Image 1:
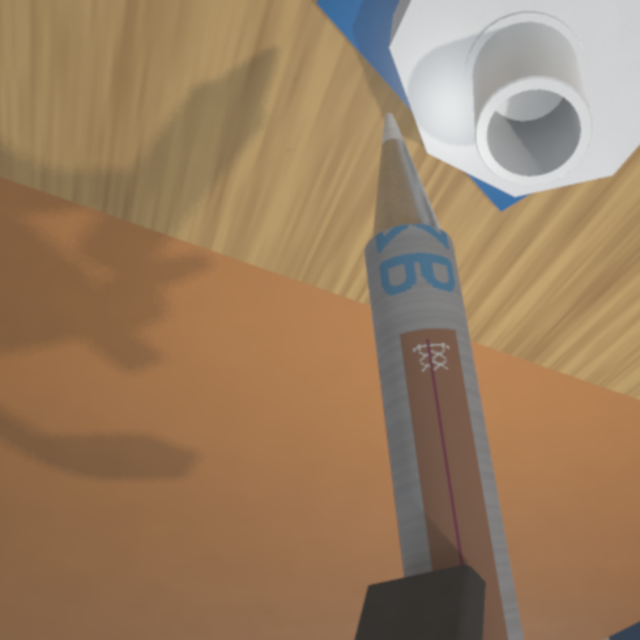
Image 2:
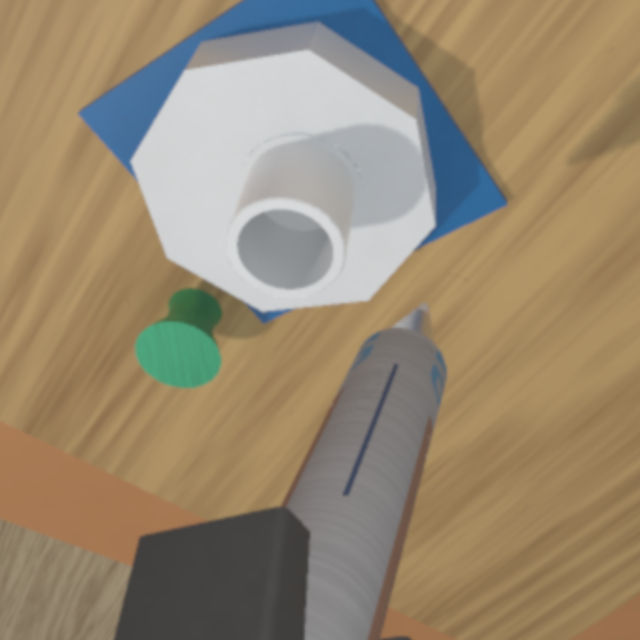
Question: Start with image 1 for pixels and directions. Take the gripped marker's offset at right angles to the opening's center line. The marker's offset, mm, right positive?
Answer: -32.7 mm
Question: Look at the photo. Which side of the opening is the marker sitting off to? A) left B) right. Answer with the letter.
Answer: A
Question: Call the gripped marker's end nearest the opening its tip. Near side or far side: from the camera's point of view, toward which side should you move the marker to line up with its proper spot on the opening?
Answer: Far side
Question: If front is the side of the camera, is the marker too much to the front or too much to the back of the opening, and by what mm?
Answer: Too much to the front, 8.3 mm.
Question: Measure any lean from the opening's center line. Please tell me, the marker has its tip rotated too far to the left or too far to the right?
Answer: Too far to the left.
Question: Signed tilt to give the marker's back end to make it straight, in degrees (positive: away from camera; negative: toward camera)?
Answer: -16°
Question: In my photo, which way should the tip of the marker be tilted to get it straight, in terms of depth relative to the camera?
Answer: Away from the camera
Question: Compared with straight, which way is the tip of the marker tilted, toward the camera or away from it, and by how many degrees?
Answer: Toward the camera, 16°
